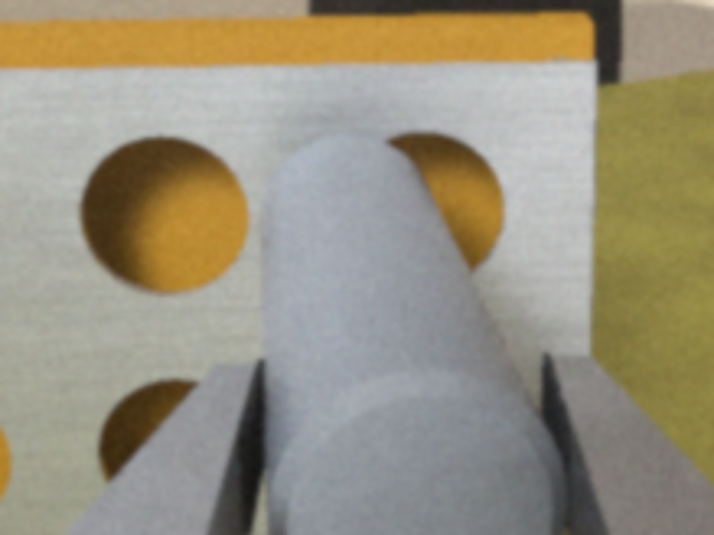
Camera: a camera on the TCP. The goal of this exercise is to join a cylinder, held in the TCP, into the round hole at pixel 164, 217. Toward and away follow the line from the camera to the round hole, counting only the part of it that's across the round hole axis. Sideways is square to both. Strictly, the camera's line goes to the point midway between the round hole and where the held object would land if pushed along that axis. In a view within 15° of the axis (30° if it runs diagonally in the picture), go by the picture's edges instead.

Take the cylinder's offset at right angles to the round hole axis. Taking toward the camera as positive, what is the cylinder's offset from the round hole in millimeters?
14 mm
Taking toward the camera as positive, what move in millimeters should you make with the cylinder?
-14 mm
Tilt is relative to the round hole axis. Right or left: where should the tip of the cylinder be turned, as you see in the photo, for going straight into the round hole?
right
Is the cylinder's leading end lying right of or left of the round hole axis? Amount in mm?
29 mm right
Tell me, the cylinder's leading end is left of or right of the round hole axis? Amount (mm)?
29 mm right
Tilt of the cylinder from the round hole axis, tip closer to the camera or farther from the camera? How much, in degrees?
3° farther
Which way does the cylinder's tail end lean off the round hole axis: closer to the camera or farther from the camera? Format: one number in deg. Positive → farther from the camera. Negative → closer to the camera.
-3
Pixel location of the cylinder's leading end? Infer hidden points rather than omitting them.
[346, 217]
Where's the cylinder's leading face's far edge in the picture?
[322, 285]
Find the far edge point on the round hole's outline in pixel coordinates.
[140, 292]
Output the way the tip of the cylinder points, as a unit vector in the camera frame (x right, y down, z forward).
[-0.15, -0.23, 0.96]
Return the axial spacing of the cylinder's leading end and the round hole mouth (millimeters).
13
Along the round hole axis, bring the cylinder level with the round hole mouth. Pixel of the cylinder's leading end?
[349, 194]
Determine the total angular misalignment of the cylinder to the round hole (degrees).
6
